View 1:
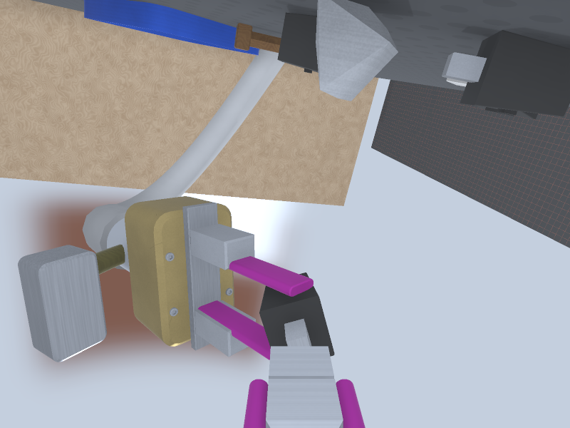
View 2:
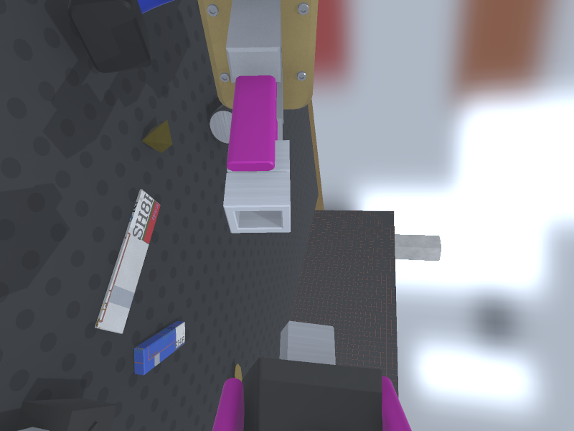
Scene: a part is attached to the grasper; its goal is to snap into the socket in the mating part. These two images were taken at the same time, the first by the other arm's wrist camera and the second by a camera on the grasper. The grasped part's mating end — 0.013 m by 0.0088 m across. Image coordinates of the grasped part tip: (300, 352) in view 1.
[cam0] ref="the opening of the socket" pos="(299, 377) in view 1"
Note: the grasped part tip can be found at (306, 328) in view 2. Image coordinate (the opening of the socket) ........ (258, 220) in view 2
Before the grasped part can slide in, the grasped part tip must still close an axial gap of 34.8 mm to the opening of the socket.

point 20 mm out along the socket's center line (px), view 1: (296, 339)
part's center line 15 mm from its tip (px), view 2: (306, 385)
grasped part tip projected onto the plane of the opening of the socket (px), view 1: (305, 419)
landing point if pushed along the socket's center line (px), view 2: (302, 223)

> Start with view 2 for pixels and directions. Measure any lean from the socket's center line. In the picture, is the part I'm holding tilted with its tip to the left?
No

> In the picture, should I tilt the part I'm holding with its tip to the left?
Yes

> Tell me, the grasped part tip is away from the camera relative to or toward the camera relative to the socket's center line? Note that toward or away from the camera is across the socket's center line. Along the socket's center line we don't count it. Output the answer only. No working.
away

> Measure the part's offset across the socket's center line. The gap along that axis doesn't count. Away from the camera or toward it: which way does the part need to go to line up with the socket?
toward

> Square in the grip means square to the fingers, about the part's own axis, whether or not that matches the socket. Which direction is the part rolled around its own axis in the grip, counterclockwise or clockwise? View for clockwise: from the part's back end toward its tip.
clockwise

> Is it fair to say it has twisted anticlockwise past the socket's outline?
No

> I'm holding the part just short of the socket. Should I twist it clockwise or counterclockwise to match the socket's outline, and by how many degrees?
Counterclockwise, 15 degrees.
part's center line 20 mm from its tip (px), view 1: (296, 324)

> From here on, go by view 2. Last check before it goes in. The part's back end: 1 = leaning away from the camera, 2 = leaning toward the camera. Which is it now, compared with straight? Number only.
2

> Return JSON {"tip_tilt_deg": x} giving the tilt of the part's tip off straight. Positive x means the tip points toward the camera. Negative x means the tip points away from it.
{"tip_tilt_deg": -3}

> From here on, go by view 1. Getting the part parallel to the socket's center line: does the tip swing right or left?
left

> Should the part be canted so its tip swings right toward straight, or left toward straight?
Left
